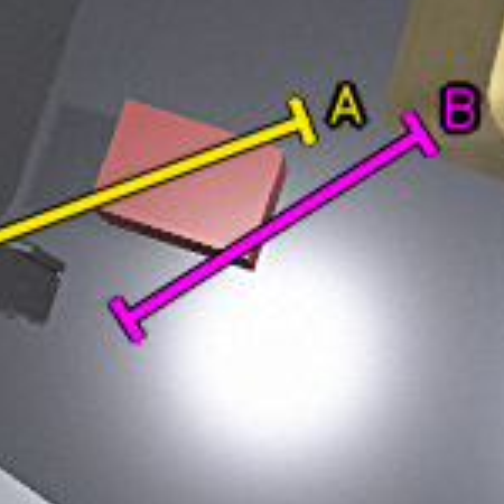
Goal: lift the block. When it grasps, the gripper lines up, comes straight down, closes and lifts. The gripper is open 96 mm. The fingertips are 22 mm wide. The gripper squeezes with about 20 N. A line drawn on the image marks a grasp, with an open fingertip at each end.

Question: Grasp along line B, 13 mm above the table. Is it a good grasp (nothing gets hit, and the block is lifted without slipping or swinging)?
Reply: No.
